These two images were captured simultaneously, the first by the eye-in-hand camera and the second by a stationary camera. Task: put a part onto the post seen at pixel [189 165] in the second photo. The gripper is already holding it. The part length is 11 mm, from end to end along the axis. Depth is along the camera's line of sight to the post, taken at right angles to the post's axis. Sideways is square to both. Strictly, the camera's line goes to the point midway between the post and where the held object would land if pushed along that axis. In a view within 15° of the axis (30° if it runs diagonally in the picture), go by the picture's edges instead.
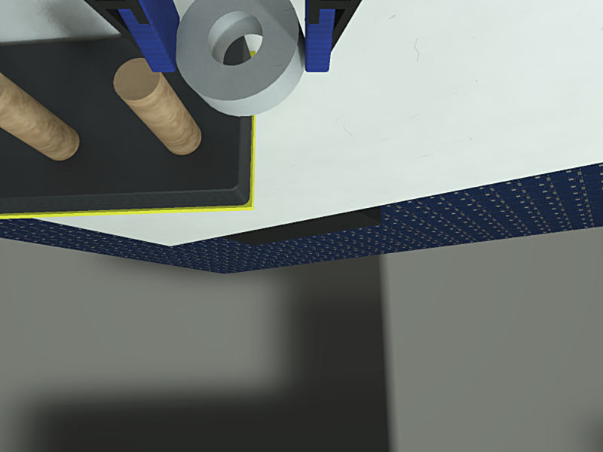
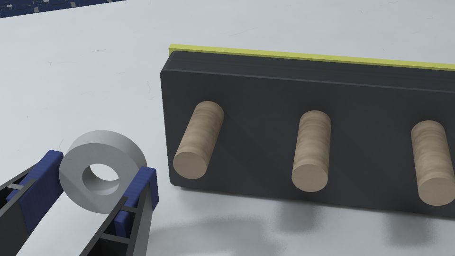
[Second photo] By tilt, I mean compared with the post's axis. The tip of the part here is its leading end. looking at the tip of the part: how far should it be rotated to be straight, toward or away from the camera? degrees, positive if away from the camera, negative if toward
-9°
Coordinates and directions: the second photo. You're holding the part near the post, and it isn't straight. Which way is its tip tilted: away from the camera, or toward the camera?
away
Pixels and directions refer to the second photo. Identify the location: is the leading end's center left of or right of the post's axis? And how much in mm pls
left, 32.4 mm
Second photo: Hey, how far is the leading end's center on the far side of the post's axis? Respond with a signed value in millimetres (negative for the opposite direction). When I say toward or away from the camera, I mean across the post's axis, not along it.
16.7
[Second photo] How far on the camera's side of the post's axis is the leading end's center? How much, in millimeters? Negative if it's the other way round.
-16.7
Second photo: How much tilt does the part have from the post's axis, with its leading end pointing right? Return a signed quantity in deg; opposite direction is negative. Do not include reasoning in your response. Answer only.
-3
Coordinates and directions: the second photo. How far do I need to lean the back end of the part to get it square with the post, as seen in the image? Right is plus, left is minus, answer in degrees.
-3°
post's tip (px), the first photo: (136, 78)
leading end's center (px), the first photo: (248, 59)
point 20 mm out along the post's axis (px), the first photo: (102, 36)
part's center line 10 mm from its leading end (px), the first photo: (236, 40)
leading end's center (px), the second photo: (107, 165)
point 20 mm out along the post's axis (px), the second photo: (178, 195)
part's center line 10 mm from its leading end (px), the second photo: (101, 177)
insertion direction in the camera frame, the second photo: [0.18, -0.56, 0.81]
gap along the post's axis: 3.9 mm
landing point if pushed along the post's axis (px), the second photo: (110, 160)
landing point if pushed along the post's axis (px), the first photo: (251, 67)
